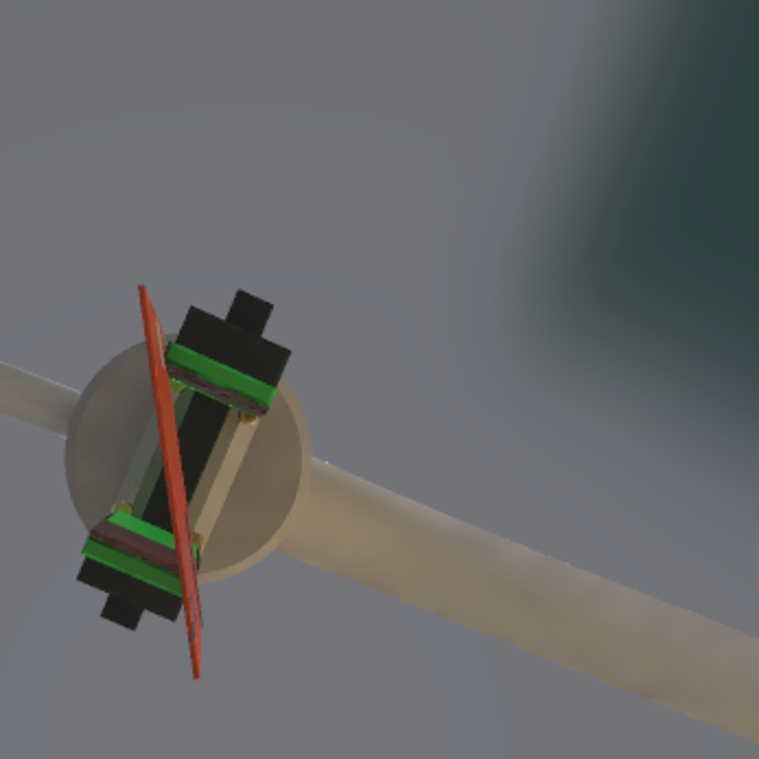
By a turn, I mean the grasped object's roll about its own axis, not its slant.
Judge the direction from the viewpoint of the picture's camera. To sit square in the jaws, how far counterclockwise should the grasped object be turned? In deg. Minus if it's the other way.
-31.4
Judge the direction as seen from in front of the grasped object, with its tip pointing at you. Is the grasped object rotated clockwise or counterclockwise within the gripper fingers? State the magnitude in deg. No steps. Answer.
counterclockwise, 31.4°
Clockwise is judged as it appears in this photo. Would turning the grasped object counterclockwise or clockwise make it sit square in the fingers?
clockwise
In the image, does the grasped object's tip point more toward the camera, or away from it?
toward
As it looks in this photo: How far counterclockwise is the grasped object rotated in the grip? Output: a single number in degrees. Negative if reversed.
31.4
